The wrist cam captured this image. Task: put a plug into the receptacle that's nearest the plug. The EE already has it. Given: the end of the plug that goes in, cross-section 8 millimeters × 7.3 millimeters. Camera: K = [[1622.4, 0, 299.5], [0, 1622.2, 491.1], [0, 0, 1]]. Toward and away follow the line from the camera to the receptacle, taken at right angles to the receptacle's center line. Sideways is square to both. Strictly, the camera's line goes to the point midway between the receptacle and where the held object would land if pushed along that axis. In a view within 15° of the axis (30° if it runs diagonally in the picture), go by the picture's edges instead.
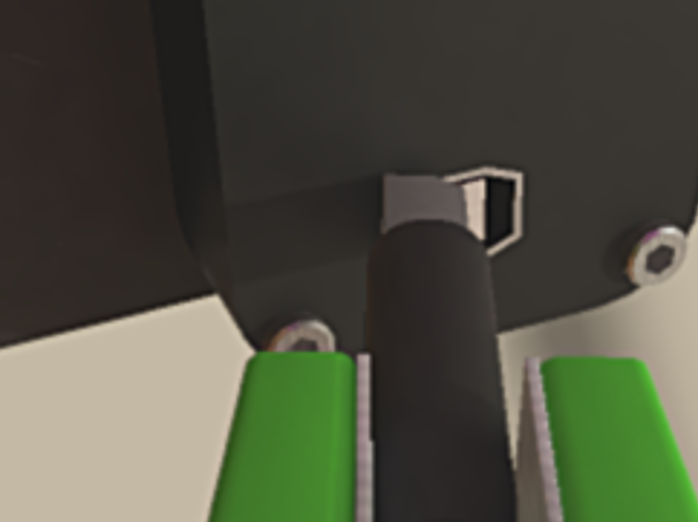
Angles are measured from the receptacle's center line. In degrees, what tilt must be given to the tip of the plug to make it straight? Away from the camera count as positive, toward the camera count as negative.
-15°

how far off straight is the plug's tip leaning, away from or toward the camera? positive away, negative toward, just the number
+15°

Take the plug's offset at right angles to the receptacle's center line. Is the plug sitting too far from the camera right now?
No

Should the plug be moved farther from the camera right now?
Yes

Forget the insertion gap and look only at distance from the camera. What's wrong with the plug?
Too close to the camera.

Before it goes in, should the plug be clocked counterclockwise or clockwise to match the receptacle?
counterclockwise

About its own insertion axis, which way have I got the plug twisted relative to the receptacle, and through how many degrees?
Clockwise, through 4 degrees.

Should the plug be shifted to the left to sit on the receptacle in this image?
No

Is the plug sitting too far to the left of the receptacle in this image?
Yes

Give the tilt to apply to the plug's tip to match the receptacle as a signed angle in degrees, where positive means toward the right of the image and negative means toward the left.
-16°
